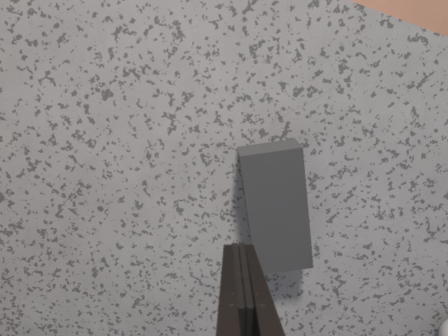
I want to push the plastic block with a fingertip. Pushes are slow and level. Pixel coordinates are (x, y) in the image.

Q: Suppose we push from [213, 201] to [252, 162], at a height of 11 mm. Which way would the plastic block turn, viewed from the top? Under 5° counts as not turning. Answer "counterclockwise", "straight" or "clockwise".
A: clockwise
